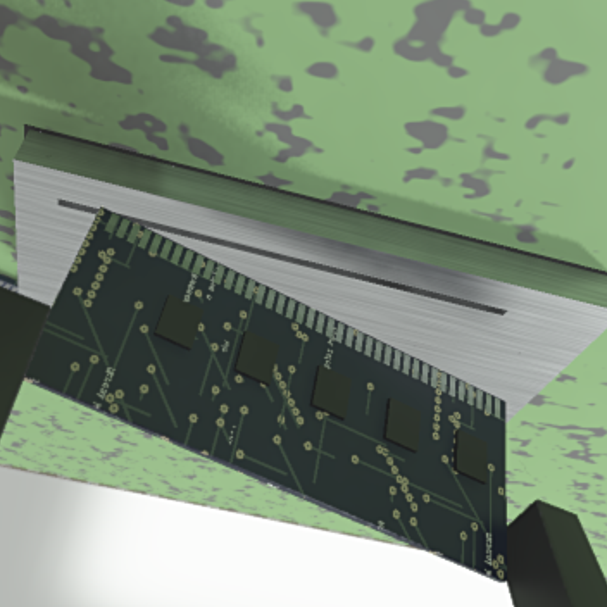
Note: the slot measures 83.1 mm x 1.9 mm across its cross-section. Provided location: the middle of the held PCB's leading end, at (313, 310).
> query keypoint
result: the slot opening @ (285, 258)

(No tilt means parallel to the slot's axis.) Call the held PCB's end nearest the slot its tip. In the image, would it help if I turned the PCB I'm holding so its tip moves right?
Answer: No
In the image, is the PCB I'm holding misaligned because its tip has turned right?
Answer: Yes
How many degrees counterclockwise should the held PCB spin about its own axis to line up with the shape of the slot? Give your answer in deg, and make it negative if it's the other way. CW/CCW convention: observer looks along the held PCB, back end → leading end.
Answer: 15
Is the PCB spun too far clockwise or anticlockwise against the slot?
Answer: clockwise
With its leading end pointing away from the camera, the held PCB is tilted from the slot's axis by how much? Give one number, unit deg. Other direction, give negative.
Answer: -1
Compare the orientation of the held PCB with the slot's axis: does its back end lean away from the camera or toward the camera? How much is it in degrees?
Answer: Away, 1°
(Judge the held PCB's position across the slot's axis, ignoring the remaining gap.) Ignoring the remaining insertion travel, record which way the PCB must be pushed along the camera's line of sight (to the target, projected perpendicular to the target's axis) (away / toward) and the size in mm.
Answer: Toward, 4.7 mm
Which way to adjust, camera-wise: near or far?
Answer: Near.
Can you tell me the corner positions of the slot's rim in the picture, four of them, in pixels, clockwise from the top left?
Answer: (67, 200), (499, 308), (494, 313), (66, 207)
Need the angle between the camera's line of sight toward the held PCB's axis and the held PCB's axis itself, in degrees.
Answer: 59°
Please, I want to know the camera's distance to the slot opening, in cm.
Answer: 13.6 cm
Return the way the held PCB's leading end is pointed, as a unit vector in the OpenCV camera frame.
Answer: [0.21, -0.68, 0.70]
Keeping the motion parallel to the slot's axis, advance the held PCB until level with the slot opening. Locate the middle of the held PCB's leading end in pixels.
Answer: (317, 278)
